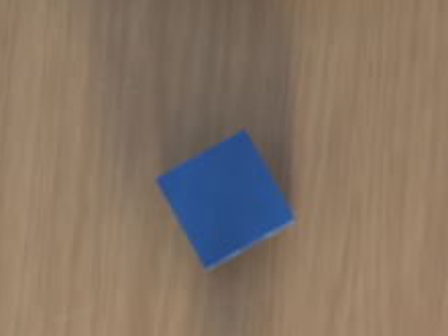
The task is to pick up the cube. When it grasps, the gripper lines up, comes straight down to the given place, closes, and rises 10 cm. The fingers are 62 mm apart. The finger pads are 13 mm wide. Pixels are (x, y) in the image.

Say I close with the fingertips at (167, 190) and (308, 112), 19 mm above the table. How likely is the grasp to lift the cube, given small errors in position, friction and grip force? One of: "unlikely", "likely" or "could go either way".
could go either way
